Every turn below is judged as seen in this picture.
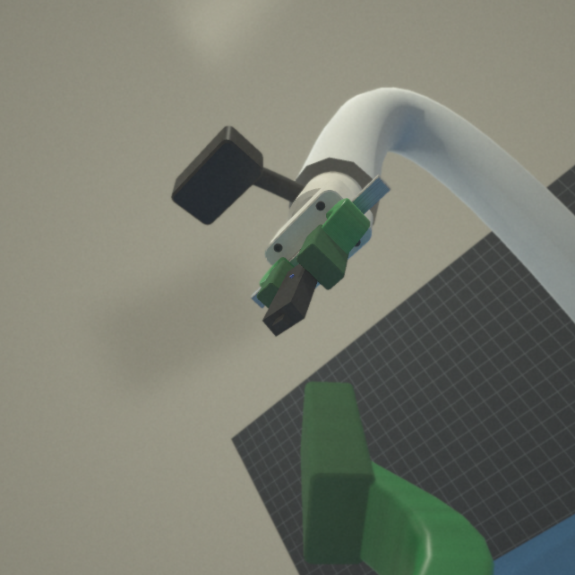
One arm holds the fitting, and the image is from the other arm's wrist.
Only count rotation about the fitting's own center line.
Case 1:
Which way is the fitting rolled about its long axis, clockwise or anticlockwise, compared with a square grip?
clockwise
